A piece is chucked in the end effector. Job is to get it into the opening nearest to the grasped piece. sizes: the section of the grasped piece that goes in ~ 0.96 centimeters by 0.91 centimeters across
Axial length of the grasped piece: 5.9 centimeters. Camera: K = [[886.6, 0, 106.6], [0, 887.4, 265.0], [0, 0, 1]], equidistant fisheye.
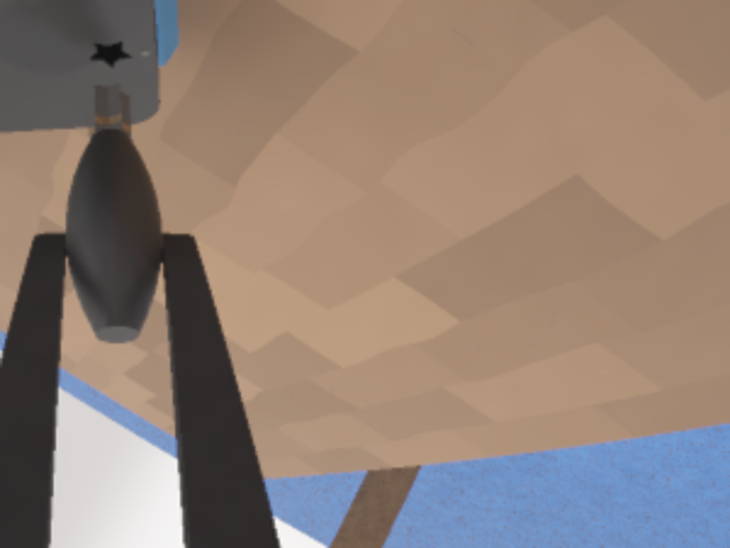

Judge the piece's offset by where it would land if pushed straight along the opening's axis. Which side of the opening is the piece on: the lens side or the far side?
the far side

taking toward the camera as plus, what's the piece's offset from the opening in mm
-1.4 mm

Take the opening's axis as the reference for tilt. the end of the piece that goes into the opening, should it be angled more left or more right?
right
